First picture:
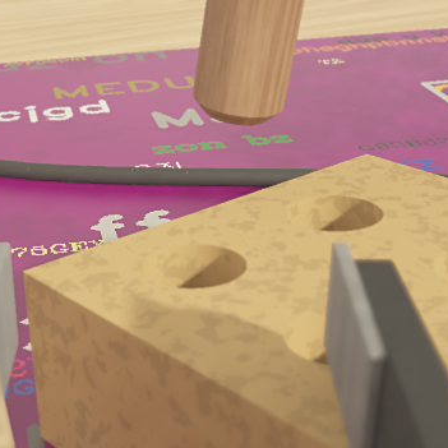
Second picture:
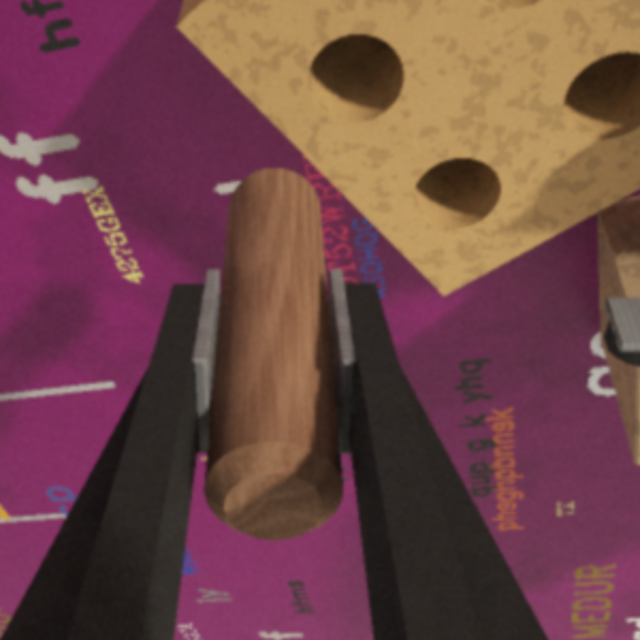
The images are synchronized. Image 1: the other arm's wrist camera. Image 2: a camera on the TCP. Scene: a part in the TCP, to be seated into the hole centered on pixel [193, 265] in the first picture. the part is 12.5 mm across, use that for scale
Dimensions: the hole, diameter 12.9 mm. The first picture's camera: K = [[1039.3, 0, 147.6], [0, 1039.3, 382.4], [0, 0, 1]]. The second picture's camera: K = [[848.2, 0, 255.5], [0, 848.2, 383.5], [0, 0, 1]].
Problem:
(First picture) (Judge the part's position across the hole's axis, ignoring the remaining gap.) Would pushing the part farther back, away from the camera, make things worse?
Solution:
Yes
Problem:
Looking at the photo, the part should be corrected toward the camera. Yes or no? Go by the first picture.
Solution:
Yes
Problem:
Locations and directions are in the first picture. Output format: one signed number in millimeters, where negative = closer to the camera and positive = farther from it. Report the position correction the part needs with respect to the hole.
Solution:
-26.8
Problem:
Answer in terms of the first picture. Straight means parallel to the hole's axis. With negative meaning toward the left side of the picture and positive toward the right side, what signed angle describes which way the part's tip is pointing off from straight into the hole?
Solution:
-9°
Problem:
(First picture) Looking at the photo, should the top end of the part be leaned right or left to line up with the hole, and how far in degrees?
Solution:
Left, 9°
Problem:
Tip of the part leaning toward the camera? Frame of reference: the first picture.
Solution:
No
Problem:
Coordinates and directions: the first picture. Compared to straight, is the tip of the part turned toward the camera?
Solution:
No
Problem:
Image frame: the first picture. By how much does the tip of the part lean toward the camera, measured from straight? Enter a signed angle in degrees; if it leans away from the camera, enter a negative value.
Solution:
-3°
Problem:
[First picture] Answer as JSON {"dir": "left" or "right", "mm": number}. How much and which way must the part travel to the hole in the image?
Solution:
{"dir": "left", "mm": 5.5}
